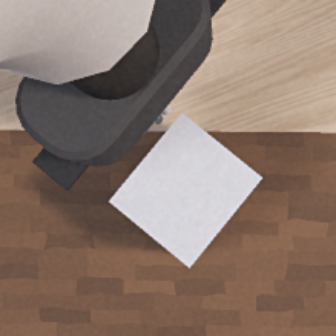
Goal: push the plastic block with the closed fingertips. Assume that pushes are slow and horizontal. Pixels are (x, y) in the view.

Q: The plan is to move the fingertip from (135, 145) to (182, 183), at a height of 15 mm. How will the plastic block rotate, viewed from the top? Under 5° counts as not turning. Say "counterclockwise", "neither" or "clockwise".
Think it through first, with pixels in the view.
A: In the view, it goes mostly right.
The center of mass is at (189, 191).
The push's line passes through the center of mass.
Pushing right, through the center of mass, slides it with almost no turn.
Answer: neither
